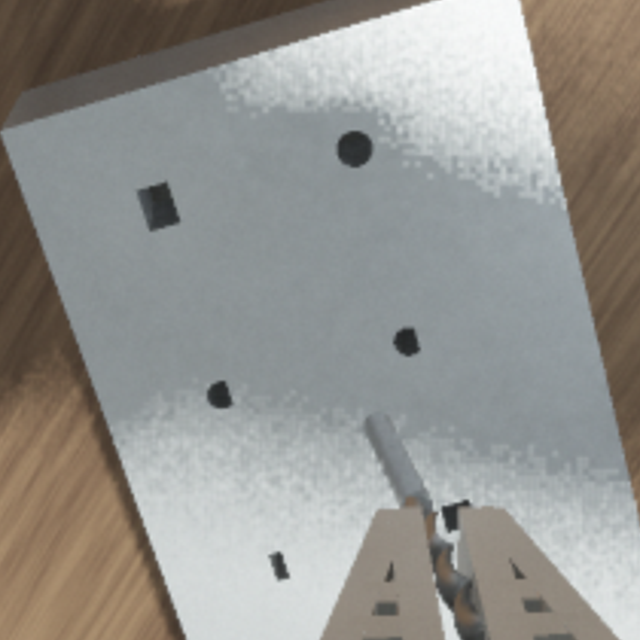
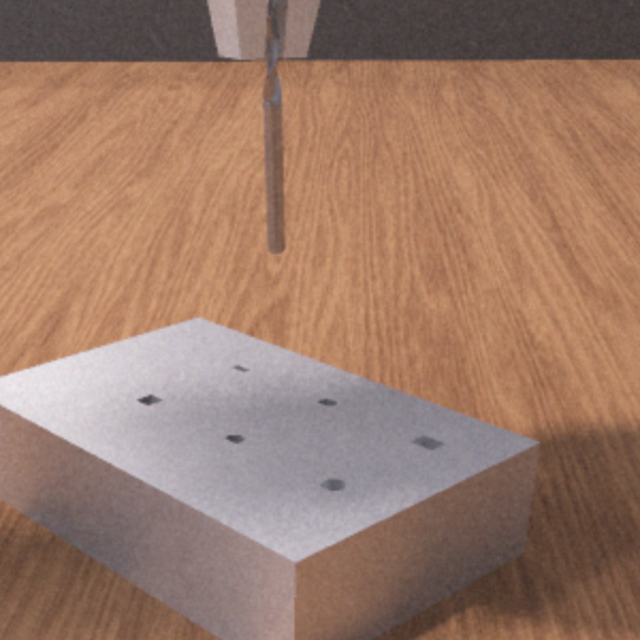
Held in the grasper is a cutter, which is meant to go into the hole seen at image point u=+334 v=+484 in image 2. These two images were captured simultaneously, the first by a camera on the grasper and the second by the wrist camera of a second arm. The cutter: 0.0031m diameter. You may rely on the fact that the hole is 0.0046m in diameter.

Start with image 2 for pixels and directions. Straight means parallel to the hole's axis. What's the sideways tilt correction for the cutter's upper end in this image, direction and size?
Right, 2°

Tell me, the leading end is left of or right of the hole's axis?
left

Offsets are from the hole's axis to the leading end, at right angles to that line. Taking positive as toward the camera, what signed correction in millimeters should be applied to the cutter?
+19.1 mm

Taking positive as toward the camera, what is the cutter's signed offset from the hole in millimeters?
-19.1 mm
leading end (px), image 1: (377, 424)
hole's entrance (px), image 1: (354, 149)
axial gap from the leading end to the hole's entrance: 35.2 mm
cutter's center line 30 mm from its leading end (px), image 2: (271, 64)

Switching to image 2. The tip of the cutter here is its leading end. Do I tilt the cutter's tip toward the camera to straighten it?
Yes.

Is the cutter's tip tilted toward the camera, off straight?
No.
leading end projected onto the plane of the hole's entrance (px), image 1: (354, 320)
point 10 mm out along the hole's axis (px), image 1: (360, 168)
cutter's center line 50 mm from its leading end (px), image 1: (472, 622)
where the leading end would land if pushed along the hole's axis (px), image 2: (274, 437)
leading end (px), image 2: (276, 251)
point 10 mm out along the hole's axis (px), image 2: (336, 432)
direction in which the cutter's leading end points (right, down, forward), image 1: [-0.13, -0.34, 0.93]
